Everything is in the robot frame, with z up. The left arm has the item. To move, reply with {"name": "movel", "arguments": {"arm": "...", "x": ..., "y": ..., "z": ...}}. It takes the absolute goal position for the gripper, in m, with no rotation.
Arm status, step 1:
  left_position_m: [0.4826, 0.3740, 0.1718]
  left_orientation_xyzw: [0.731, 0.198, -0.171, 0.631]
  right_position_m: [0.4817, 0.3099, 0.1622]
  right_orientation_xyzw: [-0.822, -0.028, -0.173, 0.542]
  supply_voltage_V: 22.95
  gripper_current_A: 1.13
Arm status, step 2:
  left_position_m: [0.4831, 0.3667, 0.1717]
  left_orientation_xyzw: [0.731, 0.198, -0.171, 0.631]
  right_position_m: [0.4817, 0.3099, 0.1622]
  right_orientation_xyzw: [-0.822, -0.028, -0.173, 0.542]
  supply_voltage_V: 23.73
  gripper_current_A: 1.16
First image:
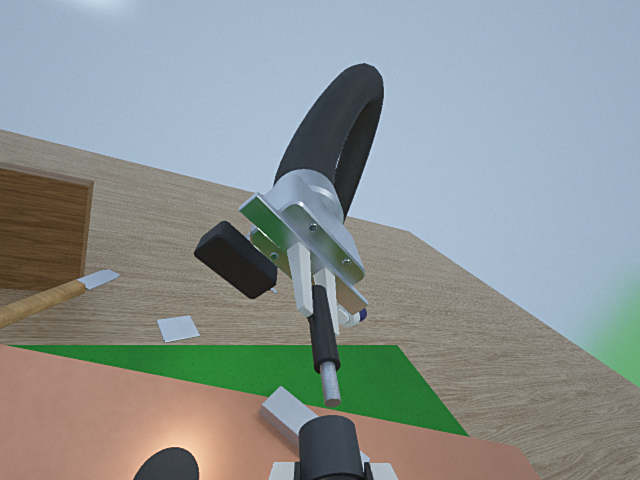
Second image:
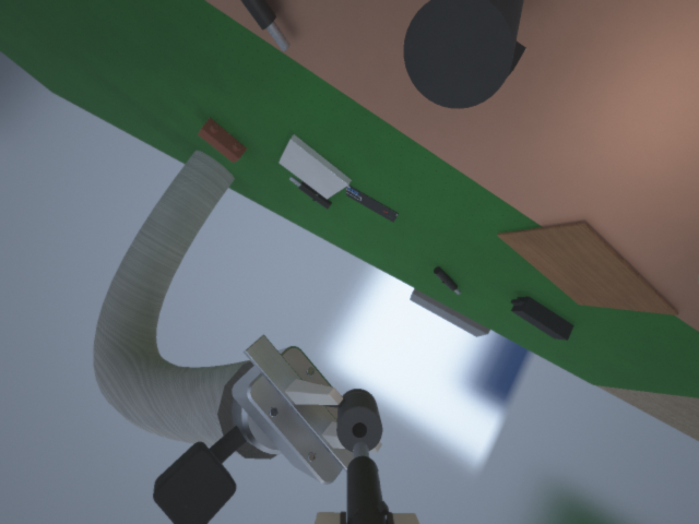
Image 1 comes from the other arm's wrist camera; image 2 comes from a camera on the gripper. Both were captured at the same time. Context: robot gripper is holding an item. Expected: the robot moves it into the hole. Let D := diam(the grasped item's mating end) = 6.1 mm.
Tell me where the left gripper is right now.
[0.4831, 0.3667, 0.1717]
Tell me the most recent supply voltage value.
23.73 V
